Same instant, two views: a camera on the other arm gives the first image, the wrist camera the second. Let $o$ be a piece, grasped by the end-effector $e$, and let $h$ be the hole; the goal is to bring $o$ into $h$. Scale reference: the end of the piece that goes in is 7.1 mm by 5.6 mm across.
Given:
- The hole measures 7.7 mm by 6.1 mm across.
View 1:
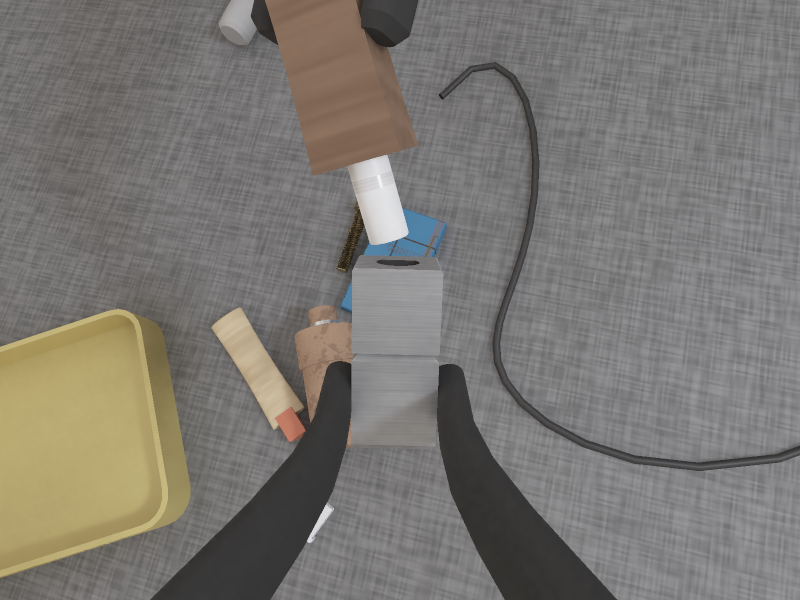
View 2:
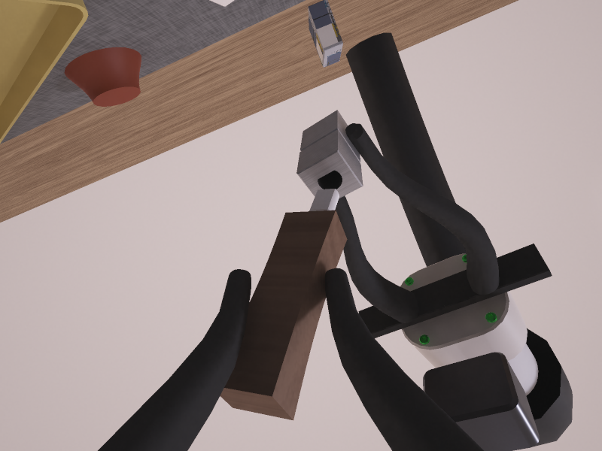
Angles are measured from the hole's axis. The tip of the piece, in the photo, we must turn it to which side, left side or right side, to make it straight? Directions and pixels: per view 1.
left
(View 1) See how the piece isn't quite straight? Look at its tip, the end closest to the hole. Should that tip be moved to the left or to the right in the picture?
Left
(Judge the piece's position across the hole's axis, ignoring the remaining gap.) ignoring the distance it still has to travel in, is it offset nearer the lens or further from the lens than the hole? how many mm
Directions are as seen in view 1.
nearer the lens, 1.6 mm
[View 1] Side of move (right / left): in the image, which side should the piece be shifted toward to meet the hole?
Right
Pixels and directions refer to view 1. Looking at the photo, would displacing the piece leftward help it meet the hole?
No
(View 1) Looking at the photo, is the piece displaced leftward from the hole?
Yes
